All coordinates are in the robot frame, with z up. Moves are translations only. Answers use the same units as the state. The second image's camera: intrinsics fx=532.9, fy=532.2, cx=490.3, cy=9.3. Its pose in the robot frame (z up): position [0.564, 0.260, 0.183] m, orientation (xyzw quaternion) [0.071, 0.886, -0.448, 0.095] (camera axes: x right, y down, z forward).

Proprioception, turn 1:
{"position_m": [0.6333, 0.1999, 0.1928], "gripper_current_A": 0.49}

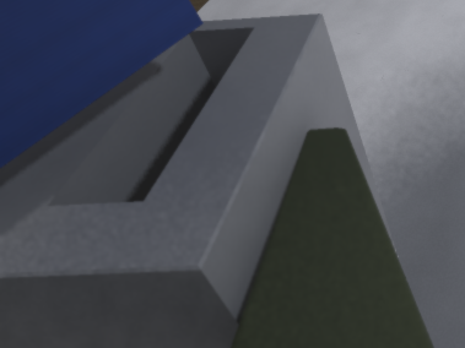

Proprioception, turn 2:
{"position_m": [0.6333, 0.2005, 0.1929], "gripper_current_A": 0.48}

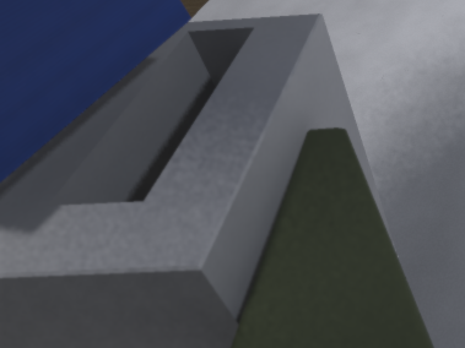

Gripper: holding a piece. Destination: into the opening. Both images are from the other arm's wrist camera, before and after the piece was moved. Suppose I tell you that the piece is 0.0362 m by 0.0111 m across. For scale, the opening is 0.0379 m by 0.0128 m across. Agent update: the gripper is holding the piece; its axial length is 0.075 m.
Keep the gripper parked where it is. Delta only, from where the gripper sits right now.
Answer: [0.0000, 0.0000, 0.0000]
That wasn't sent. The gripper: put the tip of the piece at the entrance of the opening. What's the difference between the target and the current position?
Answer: [-0.0068, -0.0050, -0.0084]
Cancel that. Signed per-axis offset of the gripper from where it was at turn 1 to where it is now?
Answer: [0.0000, 0.0006, 0.0001]
